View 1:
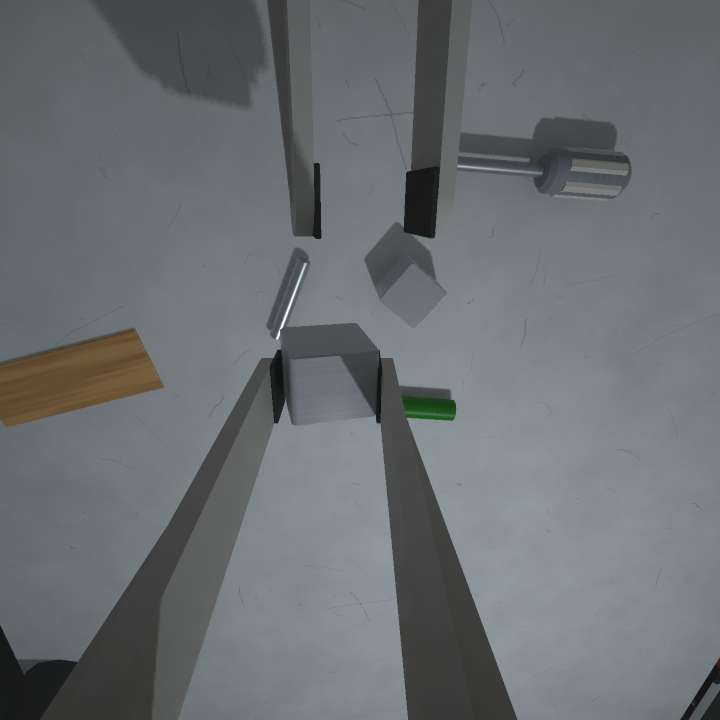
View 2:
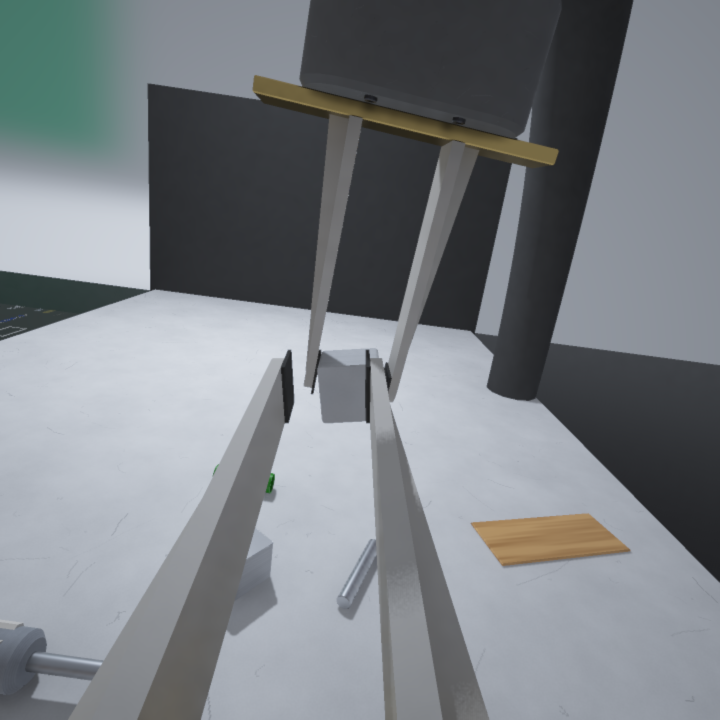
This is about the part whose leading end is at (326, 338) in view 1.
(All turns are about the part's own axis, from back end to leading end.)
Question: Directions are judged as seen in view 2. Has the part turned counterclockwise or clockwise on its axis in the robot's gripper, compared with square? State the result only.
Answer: counterclockwise

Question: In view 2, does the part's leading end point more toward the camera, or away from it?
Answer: toward

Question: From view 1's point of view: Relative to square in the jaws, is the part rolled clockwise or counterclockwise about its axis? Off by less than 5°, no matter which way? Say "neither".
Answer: counterclockwise
